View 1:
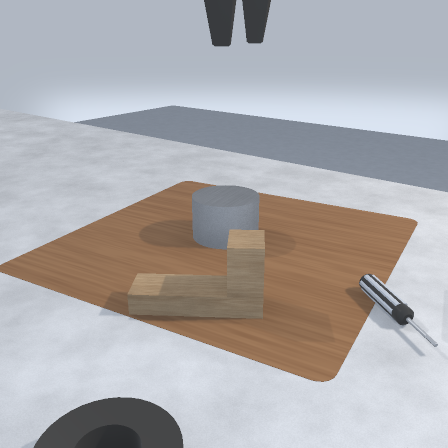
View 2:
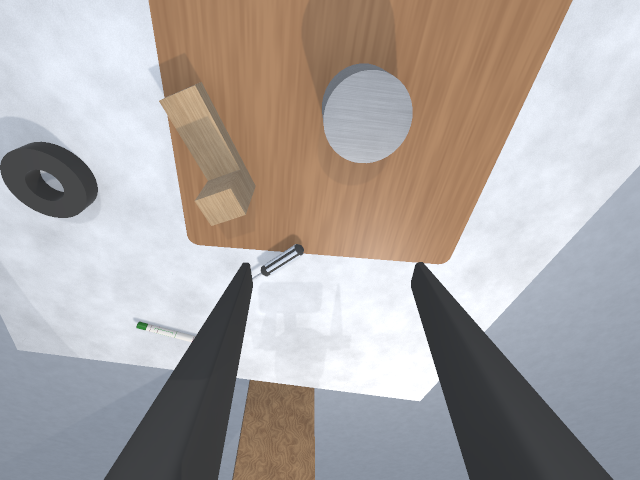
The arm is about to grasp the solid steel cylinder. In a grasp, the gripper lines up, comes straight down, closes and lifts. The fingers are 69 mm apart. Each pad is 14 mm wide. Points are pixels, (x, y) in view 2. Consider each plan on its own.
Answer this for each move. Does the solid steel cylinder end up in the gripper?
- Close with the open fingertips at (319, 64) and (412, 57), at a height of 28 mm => No.
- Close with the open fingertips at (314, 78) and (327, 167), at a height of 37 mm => No.
